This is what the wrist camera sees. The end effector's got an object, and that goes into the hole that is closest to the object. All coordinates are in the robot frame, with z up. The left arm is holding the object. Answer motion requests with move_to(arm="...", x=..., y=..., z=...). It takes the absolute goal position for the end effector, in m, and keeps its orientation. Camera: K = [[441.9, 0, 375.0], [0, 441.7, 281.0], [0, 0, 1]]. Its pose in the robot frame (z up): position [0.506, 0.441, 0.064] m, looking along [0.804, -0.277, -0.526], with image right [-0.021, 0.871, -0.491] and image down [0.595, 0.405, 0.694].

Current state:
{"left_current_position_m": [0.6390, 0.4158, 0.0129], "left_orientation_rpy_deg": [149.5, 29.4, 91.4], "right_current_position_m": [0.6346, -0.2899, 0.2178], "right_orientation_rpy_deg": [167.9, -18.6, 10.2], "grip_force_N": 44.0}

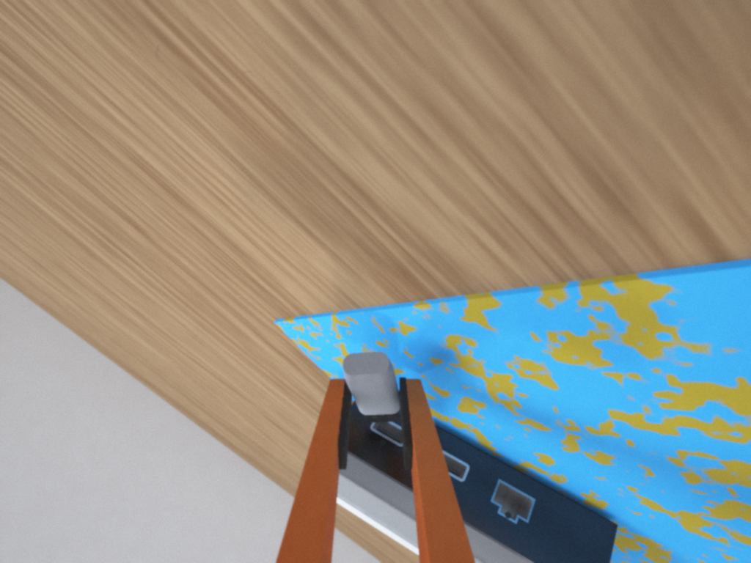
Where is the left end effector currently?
[0.6390, 0.4158, 0.0129]
